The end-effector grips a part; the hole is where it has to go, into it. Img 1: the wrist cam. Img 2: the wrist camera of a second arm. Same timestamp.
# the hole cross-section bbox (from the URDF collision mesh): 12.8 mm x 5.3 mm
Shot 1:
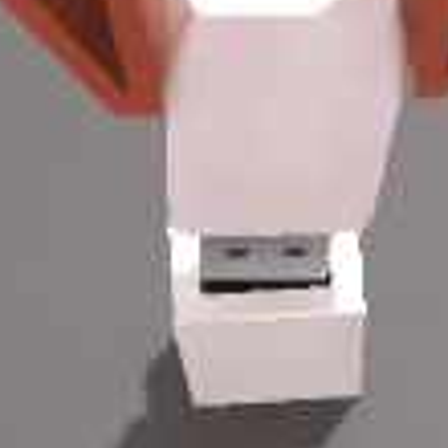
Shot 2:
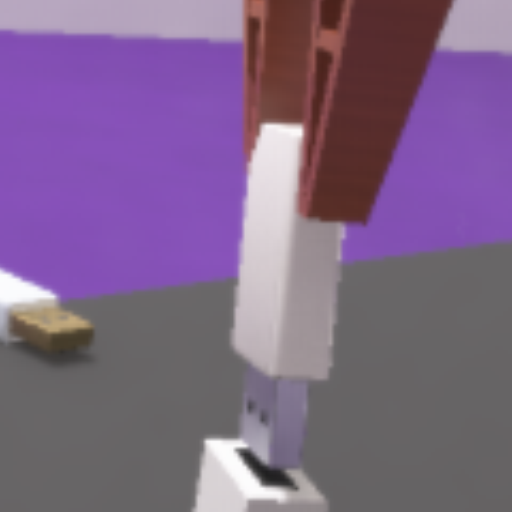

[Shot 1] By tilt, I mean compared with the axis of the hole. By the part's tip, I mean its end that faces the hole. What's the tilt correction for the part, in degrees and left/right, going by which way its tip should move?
6° right
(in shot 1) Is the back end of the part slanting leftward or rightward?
It slants rightward.
